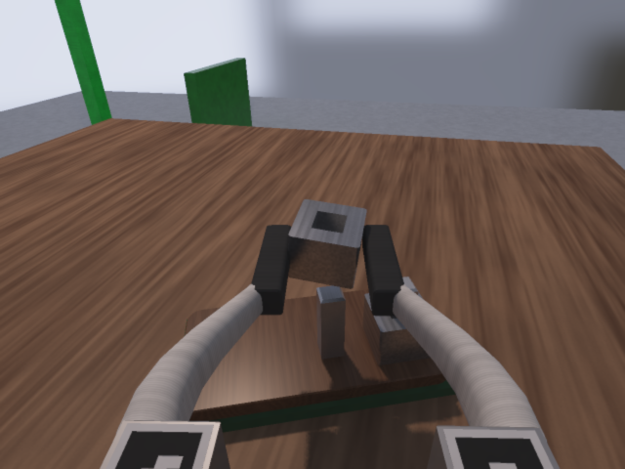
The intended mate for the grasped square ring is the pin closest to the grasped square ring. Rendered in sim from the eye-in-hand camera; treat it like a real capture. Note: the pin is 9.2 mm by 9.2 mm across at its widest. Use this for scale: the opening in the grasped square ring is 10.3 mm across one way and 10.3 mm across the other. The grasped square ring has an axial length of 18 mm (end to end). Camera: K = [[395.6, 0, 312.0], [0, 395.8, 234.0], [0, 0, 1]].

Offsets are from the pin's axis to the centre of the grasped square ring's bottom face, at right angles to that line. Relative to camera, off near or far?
Far
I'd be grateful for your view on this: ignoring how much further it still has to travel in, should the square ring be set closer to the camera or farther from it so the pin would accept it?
closer
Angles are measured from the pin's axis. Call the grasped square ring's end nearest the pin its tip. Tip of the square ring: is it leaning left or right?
Left.
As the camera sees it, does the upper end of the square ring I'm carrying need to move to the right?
No
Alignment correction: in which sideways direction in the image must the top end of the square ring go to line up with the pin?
Left
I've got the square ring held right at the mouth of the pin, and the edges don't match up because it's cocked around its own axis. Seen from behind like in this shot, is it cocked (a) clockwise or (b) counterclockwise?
a
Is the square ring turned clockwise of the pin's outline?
Yes.
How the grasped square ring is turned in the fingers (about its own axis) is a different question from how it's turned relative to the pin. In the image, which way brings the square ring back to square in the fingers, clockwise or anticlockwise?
anticlockwise
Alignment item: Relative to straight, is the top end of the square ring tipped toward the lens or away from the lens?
The top end is tipped 7° toward the lens.
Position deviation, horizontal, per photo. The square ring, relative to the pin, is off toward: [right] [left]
Left
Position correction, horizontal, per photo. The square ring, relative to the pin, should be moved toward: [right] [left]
Right
